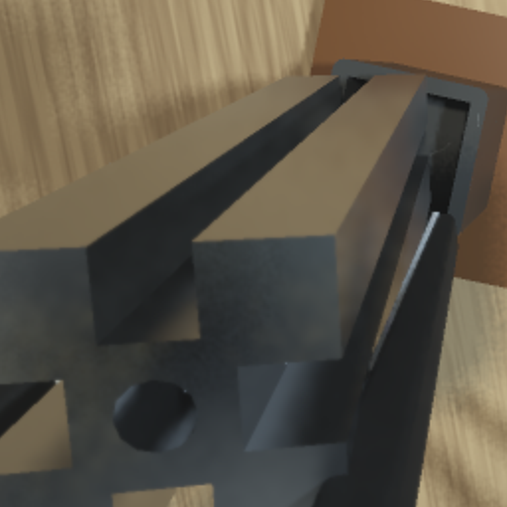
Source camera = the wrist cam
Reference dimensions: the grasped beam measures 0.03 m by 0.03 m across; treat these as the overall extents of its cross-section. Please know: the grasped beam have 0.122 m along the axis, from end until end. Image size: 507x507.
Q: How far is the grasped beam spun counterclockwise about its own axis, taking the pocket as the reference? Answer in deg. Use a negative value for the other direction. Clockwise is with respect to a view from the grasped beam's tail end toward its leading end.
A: 13
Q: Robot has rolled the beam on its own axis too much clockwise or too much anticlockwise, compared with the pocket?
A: anticlockwise
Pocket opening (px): [396, 150]
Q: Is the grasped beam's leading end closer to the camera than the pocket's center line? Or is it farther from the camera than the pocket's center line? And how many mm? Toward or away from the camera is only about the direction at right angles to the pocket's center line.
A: Farther, 3.6 mm
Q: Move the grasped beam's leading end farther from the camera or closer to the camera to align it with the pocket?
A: Closer
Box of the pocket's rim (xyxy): [322, 75, 470, 223]
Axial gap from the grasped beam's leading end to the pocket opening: 13.0 mm
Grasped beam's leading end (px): [360, 140]
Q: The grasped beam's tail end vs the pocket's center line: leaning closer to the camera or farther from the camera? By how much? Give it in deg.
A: Closer, 8 degrees
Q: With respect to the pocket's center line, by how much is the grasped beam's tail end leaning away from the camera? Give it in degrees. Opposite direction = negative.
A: -8
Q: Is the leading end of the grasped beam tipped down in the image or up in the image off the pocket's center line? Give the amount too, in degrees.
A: Up, 9 degrees
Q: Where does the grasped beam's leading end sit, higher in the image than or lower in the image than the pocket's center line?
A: Higher
